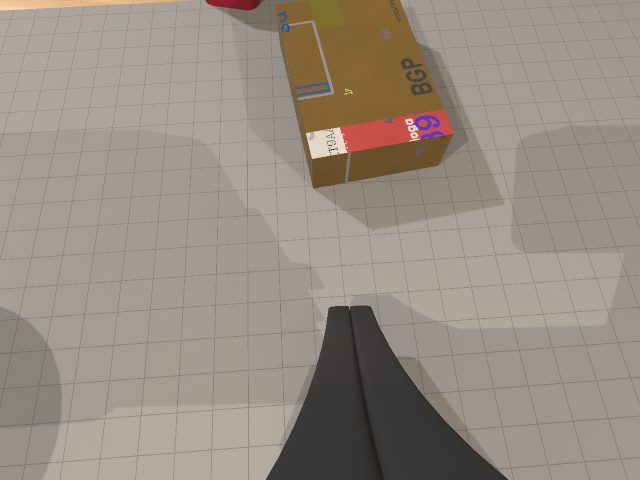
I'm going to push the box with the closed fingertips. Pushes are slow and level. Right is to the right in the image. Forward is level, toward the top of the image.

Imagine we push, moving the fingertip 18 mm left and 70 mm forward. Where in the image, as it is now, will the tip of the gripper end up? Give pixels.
[298, 134]

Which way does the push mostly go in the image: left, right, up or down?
up

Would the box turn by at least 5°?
Yes

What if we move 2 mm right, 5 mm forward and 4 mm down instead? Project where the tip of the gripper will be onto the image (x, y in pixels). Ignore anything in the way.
[353, 300]
